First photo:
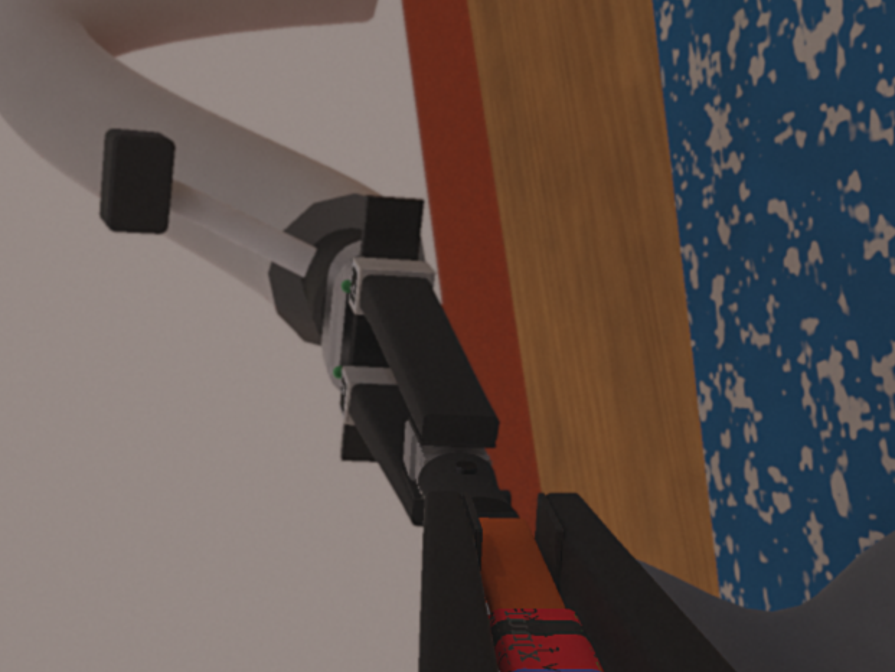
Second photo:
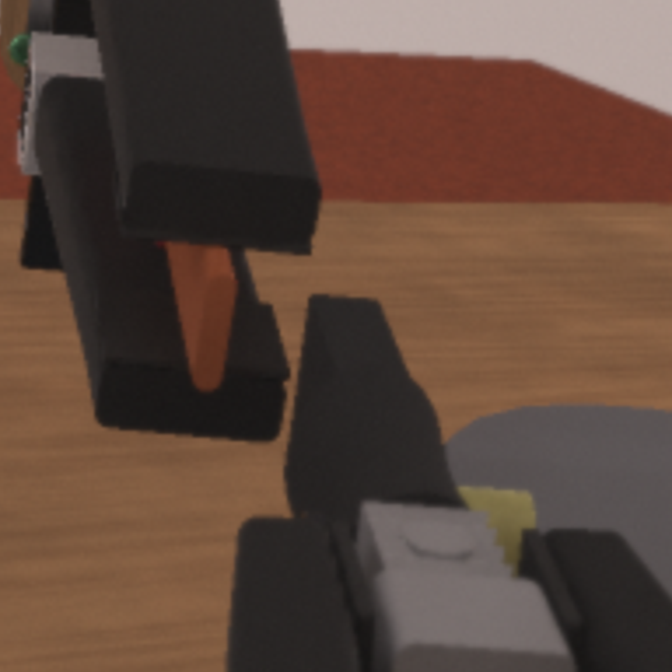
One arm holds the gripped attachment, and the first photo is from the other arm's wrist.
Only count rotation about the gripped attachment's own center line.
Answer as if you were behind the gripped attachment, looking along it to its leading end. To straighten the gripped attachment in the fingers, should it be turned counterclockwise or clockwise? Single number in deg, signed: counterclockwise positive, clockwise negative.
+3
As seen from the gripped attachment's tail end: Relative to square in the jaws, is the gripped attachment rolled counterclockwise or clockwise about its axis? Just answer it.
clockwise
